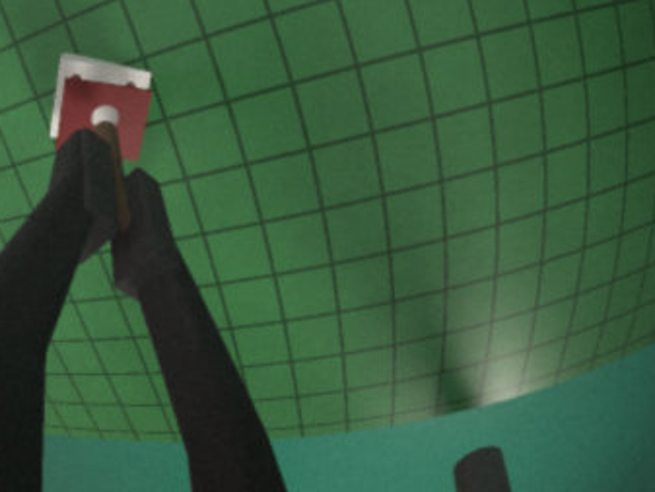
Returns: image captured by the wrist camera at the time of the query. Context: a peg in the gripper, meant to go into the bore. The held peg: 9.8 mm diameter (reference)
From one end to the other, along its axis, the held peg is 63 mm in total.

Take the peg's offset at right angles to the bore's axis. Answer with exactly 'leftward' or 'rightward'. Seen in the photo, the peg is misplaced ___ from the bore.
leftward
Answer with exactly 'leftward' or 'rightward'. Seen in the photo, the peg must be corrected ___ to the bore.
rightward
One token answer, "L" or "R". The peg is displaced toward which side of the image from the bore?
L
